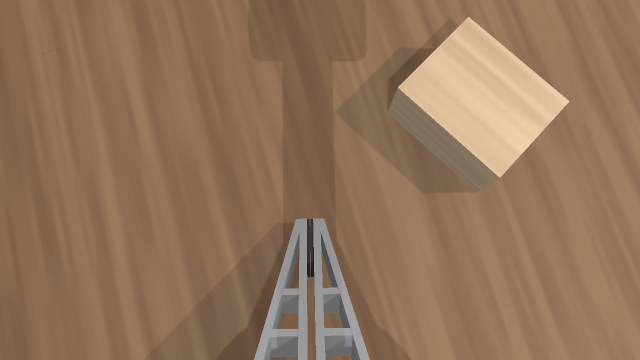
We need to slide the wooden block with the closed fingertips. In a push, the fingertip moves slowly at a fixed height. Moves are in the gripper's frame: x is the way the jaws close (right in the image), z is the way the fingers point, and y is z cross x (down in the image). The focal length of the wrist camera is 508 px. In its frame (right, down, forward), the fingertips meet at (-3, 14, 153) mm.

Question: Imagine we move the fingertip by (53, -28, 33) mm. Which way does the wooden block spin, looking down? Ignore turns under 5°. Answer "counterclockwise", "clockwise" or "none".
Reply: clockwise
